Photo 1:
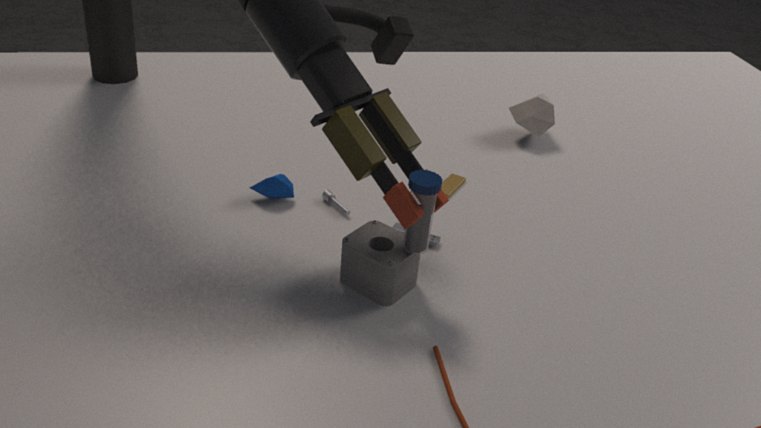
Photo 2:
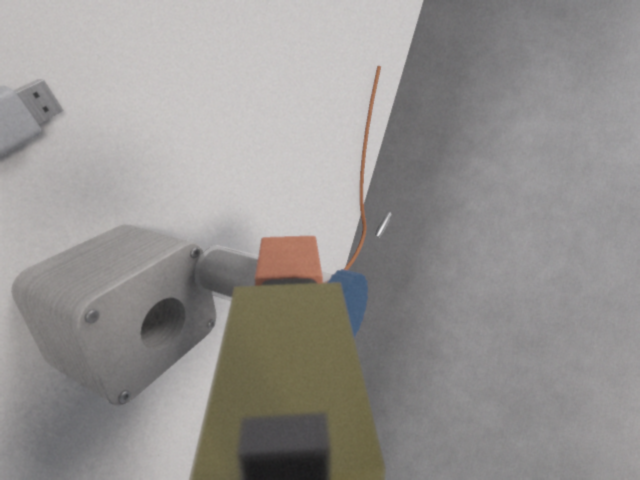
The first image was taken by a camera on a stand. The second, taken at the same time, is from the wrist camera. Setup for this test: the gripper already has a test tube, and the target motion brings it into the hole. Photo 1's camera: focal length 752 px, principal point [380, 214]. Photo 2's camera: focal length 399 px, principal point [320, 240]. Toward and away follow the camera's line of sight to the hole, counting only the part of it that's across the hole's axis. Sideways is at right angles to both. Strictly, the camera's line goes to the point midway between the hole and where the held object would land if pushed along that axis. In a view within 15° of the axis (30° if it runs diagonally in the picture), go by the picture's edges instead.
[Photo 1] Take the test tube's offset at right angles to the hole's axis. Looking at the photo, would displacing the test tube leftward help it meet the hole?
Yes

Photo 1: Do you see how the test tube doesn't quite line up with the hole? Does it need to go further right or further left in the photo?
It needs to go further left.

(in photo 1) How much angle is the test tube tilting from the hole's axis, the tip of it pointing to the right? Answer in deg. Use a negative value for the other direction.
-1.3

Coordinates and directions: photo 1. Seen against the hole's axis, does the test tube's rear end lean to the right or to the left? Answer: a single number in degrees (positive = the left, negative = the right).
-1.3

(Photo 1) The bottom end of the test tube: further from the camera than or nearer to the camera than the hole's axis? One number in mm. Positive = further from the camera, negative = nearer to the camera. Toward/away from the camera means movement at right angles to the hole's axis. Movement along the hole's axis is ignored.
-4

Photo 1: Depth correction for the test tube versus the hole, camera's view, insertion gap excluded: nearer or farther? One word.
farther

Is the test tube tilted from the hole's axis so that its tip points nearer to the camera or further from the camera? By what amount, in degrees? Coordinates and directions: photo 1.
further, 0.3 degrees
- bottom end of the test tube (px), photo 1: [415, 247]
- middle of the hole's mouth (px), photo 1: [381, 244]
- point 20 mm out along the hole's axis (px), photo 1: [383, 225]
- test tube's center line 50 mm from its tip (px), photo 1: [422, 199]
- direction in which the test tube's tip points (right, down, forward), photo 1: [-0.10, 0.83, 0.55]
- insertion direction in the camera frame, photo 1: [-0.08, 0.84, 0.54]
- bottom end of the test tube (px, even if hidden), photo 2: [211, 268]
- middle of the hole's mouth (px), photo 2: [164, 323]
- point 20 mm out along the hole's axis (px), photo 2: [199, 339]
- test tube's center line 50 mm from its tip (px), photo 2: [307, 296]
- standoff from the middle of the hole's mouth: 3 mm
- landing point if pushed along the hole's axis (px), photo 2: [205, 267]
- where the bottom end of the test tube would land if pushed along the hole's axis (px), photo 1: [414, 250]
